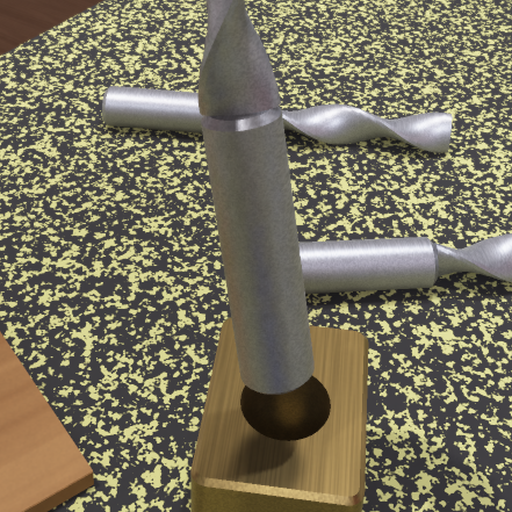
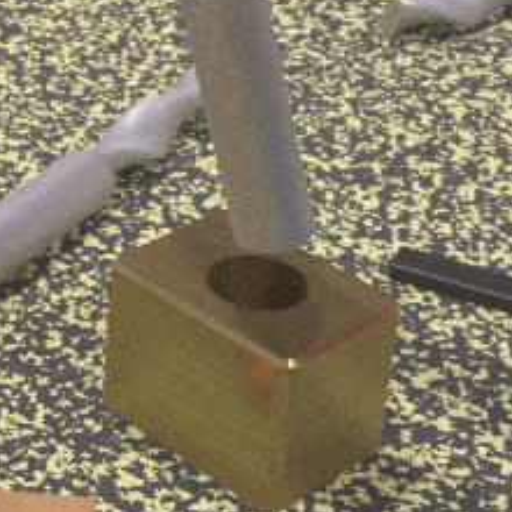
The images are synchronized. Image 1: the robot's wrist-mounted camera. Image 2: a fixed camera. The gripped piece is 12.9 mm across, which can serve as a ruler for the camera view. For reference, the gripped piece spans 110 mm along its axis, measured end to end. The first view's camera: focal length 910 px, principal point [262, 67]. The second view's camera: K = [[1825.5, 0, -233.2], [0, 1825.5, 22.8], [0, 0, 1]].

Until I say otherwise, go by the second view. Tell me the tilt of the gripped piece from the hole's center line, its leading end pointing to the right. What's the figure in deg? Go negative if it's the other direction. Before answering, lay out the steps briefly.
Leading end at [276, 237]
30 mm back along its center line: [239, 74]
If it were straight, that would be at [295, 71]
The difference has a component of 54.8 px to the left
At about 6.74 px/mm, that's 54.8 / 6.74 = 8.1 mm
Its top leans asin(8.1 / 30) = 16° that way, so its leading end points to the right
Answer: 16

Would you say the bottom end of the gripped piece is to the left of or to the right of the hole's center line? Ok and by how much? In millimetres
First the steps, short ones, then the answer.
Leading end at [276, 237], hole at [257, 282]
Gap along the axis ≈ 11.1 mm
Pushed straight in, it lands at [270, 296]
Its miss has a component of 14.3 px to the right
Scale that way ≈ 6.35 px/mm
Offset = 14.3 / 6.35 = 2.3 mm
Answer: Right, 2.3 mm

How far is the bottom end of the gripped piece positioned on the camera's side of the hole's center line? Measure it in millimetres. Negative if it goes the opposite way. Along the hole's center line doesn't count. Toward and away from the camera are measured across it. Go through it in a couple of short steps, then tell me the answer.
The second view: leading end at [276, 237], hole at [257, 282]
The first view: leading end at [278, 375], hole at [285, 402]
Let g be the gap along the axis, d the offset away from the second view's camera, and s the offset to the right in the second view
s ≈ 2.3 mm
In the second view it looks 7.4 mm out along the axis: 0.84 g + 0.54 d = 7.4
In the first view it looks -1.6 mm across the axis (right is positive): 0.82 d + 0.57 s = -1.6
Solving: g = 11.1 mm, d = -3.6 mm
Answer: 3.6
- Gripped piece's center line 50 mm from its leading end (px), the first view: [239, 105]
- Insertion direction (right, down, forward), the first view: [-0.04, 0.87, 0.50]
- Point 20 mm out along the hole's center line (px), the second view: [268, 177]
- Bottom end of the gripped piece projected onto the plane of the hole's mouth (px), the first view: [275, 419]

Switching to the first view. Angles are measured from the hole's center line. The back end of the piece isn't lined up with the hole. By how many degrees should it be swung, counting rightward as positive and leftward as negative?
+10°

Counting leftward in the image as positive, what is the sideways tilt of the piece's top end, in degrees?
10°
